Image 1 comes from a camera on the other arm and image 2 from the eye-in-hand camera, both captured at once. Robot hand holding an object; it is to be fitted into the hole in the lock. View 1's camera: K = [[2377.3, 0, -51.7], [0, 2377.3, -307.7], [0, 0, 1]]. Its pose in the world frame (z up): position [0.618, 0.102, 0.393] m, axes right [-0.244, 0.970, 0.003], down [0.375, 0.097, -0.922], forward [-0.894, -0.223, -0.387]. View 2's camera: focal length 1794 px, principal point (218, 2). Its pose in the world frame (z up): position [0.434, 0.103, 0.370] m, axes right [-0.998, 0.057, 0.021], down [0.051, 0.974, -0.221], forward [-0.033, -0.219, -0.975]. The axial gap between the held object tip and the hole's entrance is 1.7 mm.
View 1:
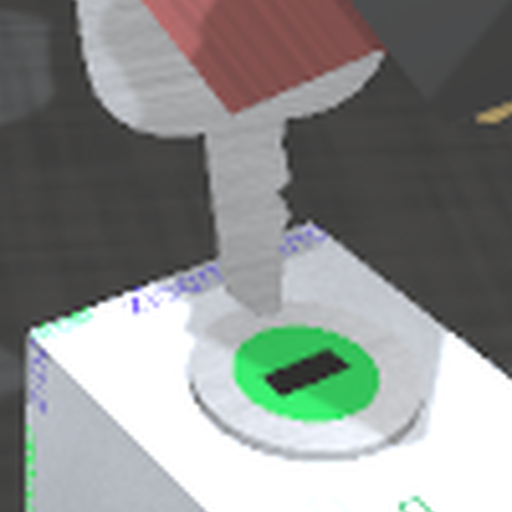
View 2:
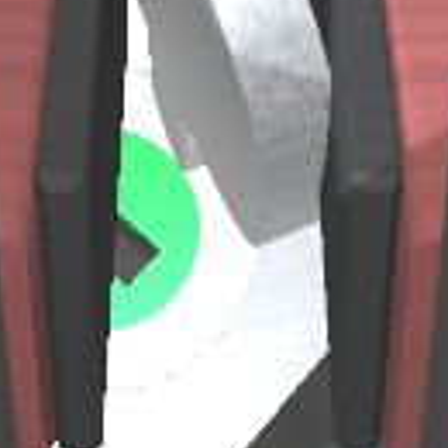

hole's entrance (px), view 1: (305, 372)
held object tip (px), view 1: (266, 306)
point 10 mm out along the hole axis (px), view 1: (312, 282)
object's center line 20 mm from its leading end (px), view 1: (245, 124)
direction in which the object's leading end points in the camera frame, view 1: [0.15, 0.92, 0.36]
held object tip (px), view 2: (193, 151)
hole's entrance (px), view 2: (98, 228)
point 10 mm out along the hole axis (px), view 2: (90, 211)
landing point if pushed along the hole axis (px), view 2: (193, 155)
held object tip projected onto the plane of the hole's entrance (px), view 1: (265, 321)
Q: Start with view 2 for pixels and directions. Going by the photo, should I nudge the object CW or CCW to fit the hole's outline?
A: Nudge it 27° CCW.
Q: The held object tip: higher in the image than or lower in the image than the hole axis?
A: higher
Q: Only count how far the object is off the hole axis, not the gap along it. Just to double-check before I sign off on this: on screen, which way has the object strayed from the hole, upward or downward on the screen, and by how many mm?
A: Upward, 4.8 mm
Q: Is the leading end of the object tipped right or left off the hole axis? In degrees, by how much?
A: right, 1°
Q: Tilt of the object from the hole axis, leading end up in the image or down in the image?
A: down
